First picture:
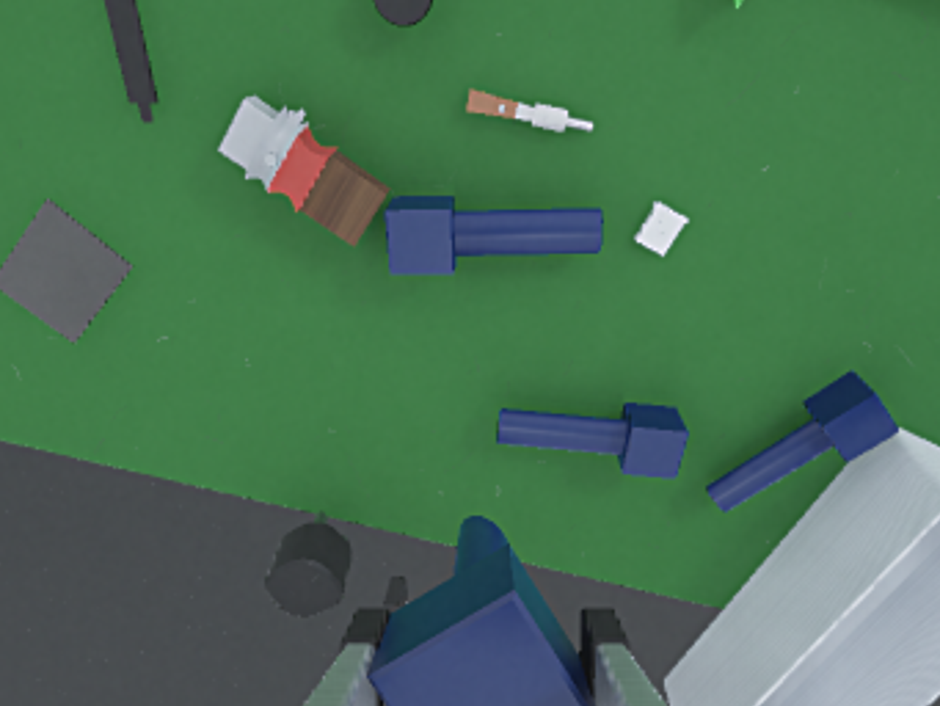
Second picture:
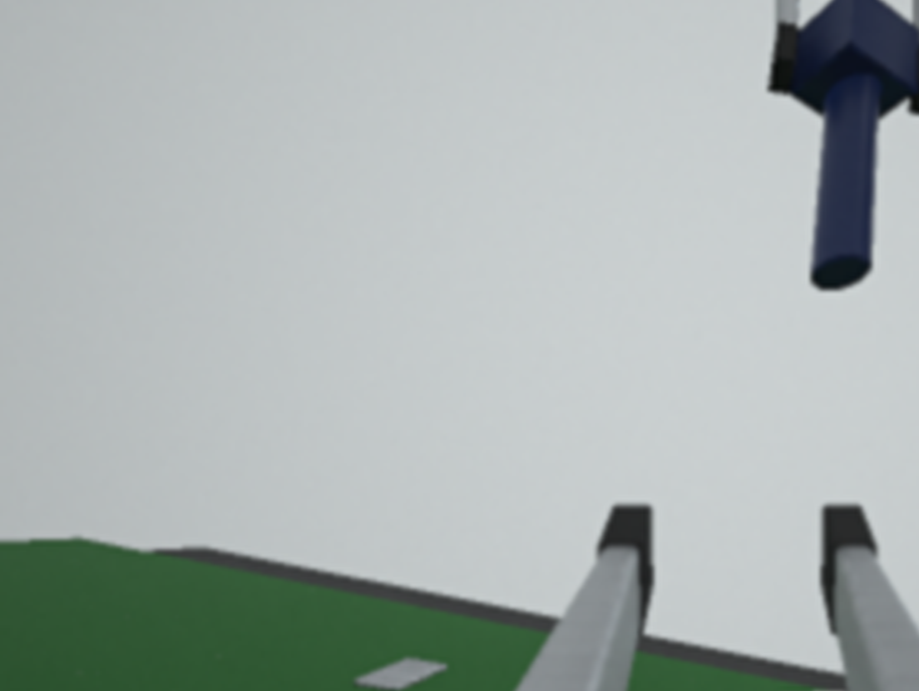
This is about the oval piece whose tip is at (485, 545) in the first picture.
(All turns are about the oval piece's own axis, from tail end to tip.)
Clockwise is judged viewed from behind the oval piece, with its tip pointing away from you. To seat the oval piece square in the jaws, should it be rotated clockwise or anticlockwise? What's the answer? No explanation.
clockwise

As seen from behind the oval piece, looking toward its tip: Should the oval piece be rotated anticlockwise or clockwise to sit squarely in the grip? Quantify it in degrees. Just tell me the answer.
clockwise, 32°

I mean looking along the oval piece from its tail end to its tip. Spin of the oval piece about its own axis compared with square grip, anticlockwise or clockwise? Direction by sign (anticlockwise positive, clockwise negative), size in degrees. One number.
+32
